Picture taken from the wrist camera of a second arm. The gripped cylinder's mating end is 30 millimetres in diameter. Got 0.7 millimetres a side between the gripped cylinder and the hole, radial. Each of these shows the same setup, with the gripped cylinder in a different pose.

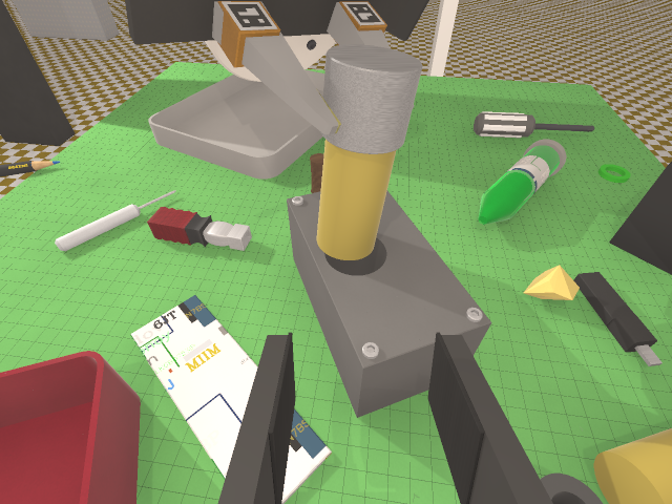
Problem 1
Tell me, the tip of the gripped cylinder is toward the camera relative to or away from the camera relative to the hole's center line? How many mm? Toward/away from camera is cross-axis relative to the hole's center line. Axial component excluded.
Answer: away, 6.1 mm
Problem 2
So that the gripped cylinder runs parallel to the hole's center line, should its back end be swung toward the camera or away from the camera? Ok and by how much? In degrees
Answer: toward, 4°

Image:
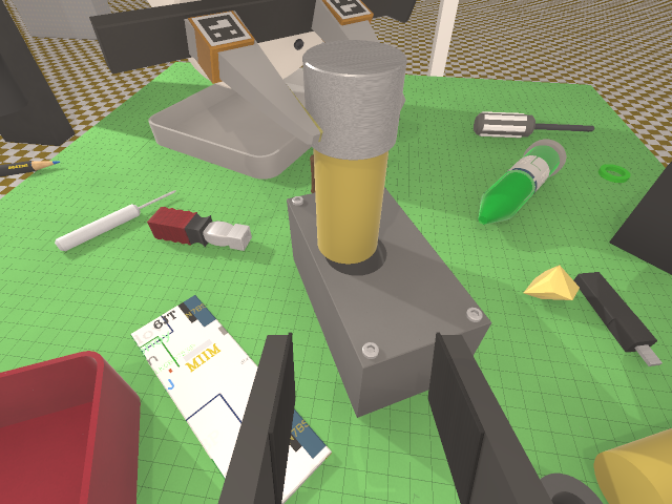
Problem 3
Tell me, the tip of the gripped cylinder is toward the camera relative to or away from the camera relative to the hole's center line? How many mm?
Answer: away, 2.2 mm
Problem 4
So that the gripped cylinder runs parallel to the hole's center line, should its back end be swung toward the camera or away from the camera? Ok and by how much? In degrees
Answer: 0°

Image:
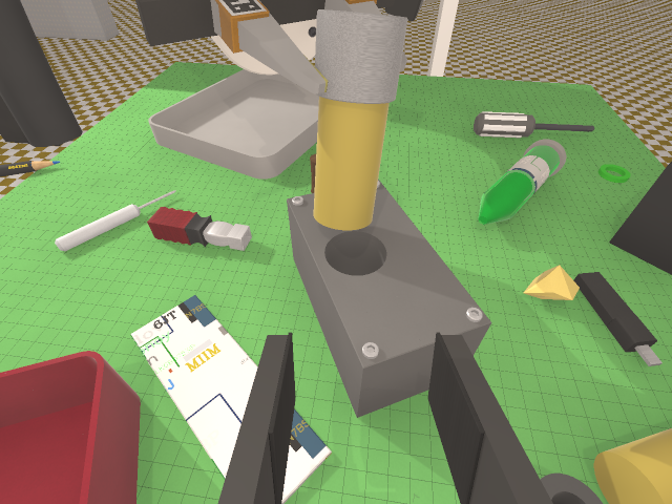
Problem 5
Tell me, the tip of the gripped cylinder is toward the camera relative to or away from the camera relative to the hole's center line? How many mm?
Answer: away, 13.3 mm
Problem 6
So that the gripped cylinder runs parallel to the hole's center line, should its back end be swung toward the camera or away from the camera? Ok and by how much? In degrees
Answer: toward, 13°

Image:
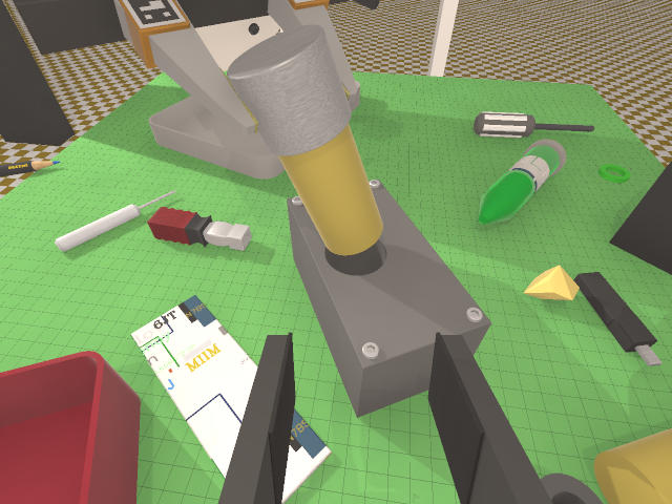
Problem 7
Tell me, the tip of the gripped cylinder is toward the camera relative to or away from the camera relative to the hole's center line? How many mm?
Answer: away, 1.9 mm
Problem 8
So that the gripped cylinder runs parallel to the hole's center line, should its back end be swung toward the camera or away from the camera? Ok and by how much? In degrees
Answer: away, 2°

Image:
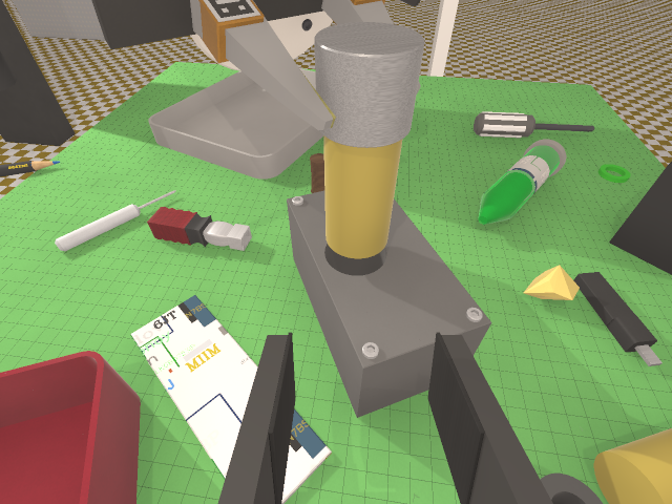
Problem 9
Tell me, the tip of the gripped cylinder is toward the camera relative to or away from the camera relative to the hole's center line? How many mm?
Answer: 0.0 mm
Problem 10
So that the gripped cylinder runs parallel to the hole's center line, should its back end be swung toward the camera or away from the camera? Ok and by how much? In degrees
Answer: 0°

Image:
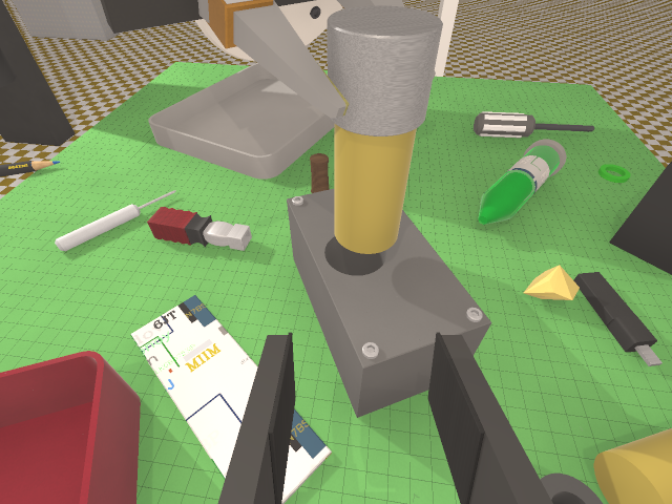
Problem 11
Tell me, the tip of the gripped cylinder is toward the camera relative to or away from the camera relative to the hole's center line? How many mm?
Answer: toward, 1.6 mm
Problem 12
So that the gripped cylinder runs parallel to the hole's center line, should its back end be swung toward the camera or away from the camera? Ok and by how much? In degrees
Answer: 0°

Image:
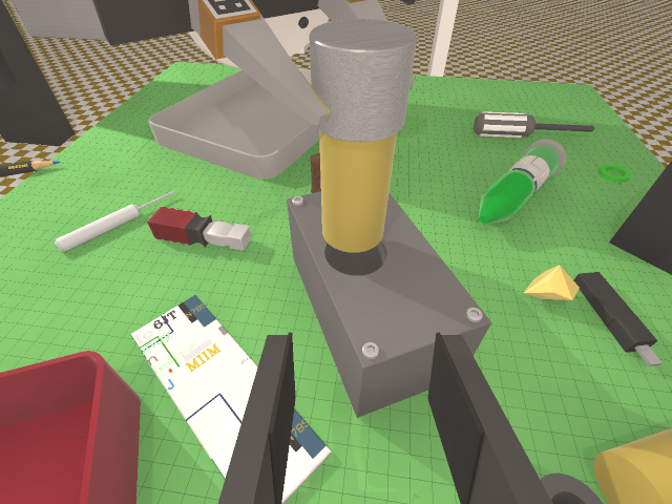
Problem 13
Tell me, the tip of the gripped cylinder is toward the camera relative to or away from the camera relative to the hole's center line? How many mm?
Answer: away, 3.8 mm
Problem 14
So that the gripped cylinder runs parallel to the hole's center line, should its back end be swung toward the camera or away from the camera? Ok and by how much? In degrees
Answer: 0°

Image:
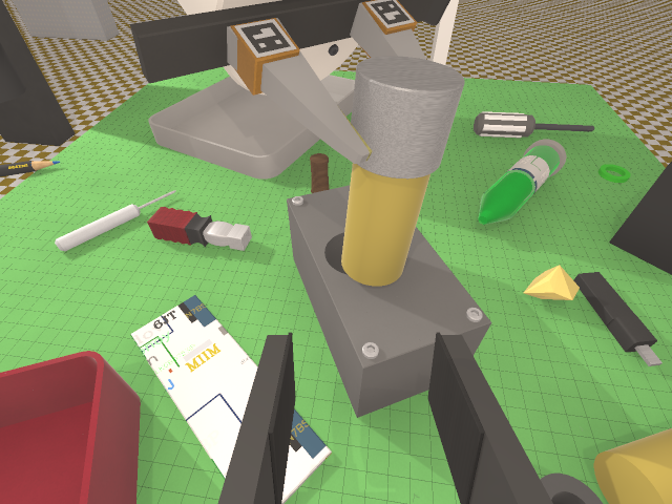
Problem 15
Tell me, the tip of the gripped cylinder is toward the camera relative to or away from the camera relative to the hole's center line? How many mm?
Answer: toward, 9.2 mm
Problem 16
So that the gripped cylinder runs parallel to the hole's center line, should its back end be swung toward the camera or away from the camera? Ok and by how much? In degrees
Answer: toward, 3°
